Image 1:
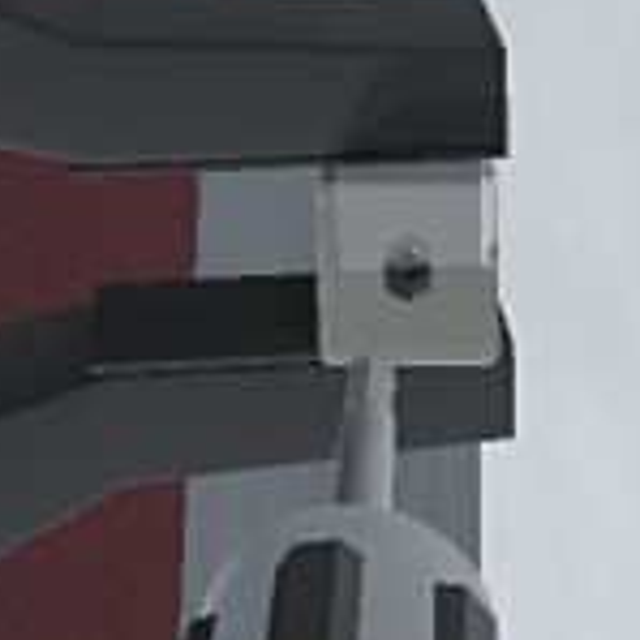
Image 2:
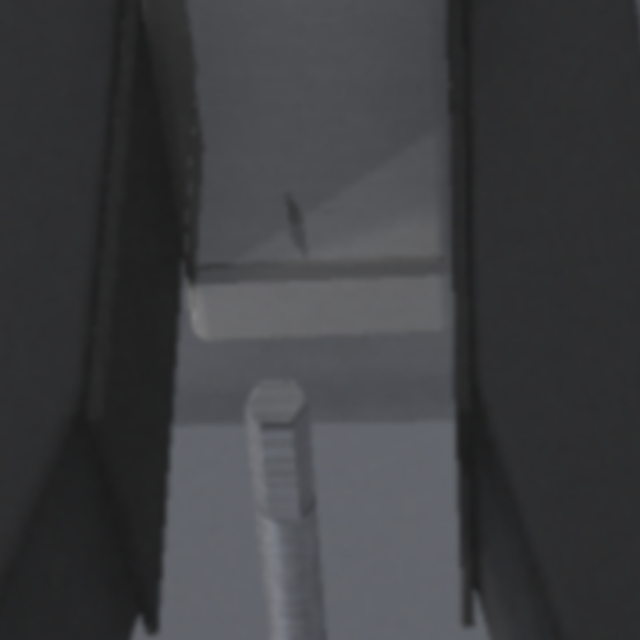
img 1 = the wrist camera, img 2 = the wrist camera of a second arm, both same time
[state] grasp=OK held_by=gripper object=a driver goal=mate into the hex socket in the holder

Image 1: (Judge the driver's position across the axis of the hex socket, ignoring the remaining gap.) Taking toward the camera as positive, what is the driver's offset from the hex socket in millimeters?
-3.7 mm
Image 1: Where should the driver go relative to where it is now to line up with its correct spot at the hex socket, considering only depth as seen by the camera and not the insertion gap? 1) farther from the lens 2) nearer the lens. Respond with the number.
2
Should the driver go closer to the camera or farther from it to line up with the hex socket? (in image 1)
Closer
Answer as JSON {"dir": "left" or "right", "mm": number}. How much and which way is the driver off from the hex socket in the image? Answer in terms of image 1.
{"dir": "left", "mm": 2.0}
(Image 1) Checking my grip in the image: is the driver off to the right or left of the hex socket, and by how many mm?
Left, 2.0 mm
